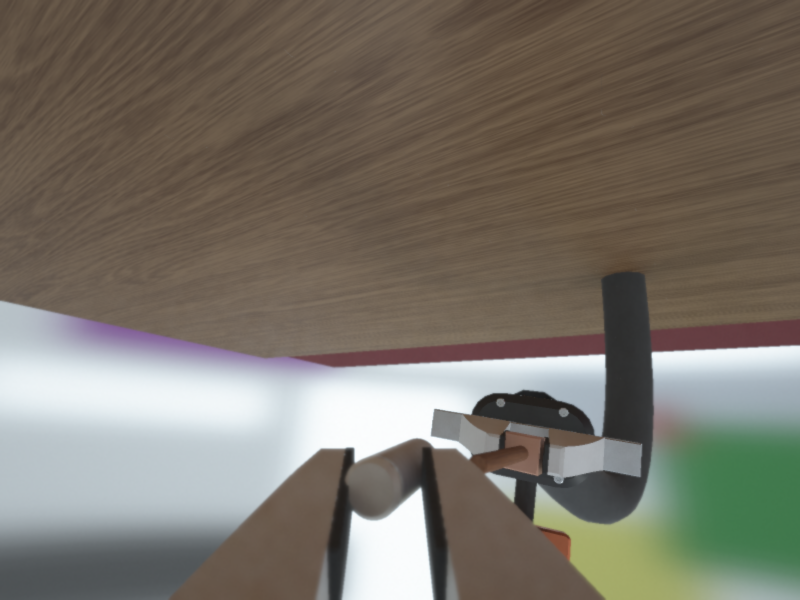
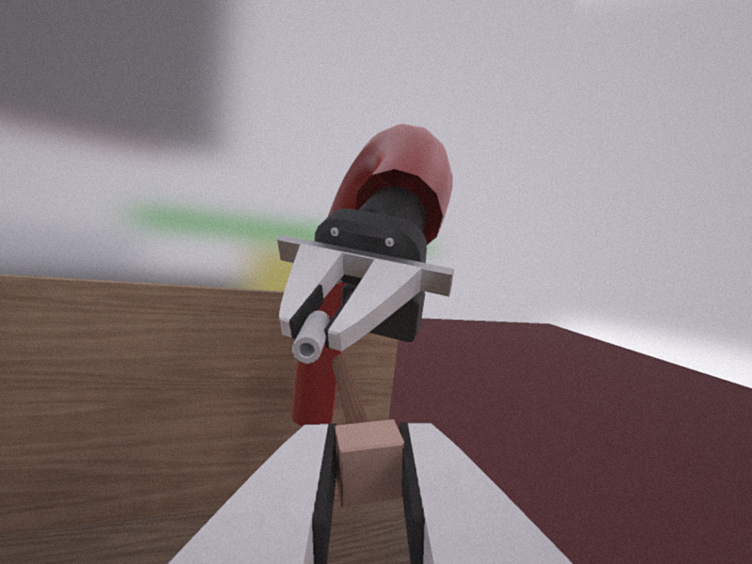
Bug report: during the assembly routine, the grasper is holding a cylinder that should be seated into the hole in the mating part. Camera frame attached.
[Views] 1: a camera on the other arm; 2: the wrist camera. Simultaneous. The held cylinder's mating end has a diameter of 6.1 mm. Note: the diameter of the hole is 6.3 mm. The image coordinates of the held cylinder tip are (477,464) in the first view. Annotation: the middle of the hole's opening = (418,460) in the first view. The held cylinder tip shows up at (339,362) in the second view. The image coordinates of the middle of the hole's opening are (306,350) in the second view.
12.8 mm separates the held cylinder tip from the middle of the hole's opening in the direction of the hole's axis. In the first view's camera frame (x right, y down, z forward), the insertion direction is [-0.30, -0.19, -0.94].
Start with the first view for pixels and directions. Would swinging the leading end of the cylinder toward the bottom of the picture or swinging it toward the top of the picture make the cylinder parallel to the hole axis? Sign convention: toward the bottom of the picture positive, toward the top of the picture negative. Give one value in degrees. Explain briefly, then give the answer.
Leading end at (477,464)
50 mm back along its center line: (516,454)
If it were straight, that would be at (492,444)
The difference has a component of 8.8 px toward the bottom of the picture
At about 2.59 px/mm, that's 8.8 / 2.59 = 3.4 mm
Its rear end leans asin(3.4 / 50) = 4° that way, so its leading end points toward the top of the picture
So: 4
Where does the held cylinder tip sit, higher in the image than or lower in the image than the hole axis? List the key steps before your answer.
Leading end at (477,464), hole at (418,460)
Gap along the axis ≈ 12.8 mm
Pushed straight in, it lands at (471,472)
Its miss has a component of 10.0 px toward the bottom of the picture
Scale that way ≈ 3.8 px/mm
Offset = 10.0 / 3.8 = 2.6 mm
So: lower
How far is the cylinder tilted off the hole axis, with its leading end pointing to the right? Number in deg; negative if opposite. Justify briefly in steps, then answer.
Leading end at (477,464)
50 mm back along its center line: (516,454)
If it were straight, that would be at (492,444)
The difference has a component of 23.7 px to the right
At about 2.53 px/mm, that's 23.7 / 2.53 = 9.4 mm
Its rear end leans asin(9.4 / 50) = 11° that way, so its leading end points to the left
So: -11
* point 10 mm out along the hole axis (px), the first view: (426,454)
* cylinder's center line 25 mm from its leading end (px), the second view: (347,390)
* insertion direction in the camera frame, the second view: [0.00, -0.23, 0.97]
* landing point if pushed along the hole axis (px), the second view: (342,349)
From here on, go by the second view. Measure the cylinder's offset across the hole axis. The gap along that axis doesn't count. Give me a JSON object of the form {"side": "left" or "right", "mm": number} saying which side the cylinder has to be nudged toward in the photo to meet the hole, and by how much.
{"side": "left", "mm": 14.3}
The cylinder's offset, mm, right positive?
14.3 mm
